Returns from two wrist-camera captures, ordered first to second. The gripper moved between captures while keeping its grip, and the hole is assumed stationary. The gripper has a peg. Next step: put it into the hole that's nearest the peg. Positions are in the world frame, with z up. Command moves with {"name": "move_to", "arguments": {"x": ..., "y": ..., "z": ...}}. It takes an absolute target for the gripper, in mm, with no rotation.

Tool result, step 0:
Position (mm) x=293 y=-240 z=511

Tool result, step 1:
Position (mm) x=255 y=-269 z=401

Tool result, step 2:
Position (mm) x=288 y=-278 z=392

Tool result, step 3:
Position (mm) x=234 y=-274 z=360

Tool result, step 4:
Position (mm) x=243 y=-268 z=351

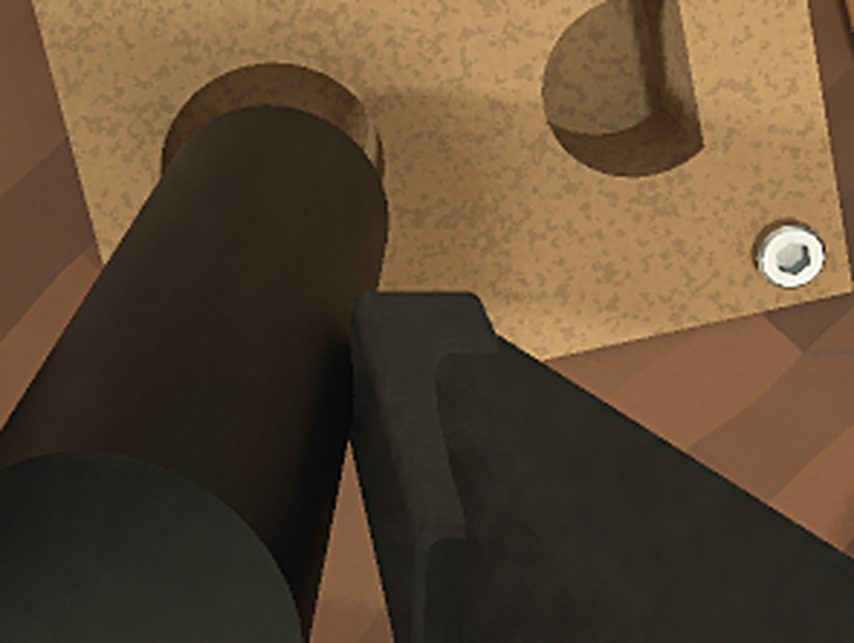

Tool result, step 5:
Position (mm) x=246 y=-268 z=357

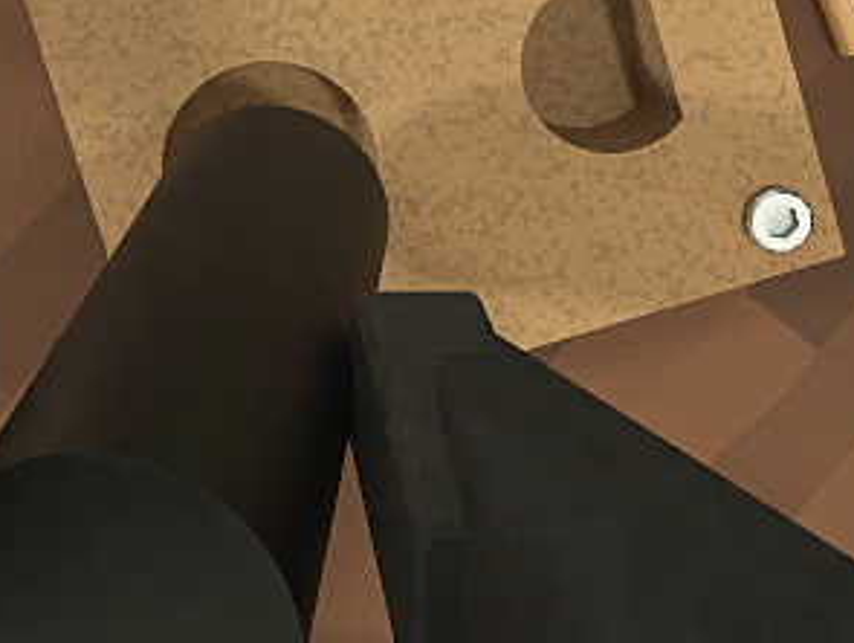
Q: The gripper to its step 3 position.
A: {"name": "move_to", "arguments": {"x": 234, "y": -274, "z": 360}}

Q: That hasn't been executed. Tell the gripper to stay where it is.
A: {"name": "move_to", "arguments": {"x": 246, "y": -268, "z": 357}}
